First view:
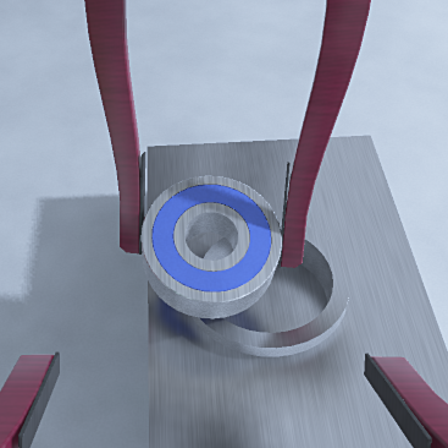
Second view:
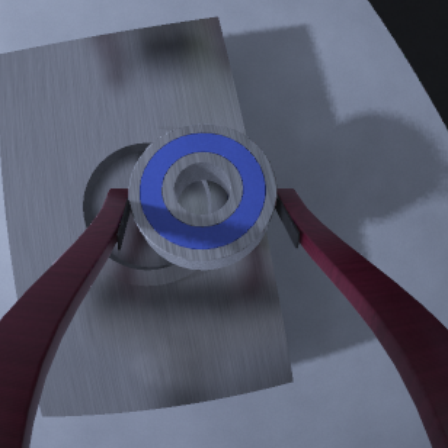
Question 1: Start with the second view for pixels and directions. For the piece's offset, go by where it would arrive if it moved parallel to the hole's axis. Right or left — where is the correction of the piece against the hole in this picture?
Left
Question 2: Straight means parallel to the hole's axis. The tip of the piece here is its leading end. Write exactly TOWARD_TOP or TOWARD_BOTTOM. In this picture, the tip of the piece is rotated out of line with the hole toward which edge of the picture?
TOWARD_BOTTOM
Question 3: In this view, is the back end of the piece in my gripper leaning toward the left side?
Yes
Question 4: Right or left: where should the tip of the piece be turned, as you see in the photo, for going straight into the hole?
left
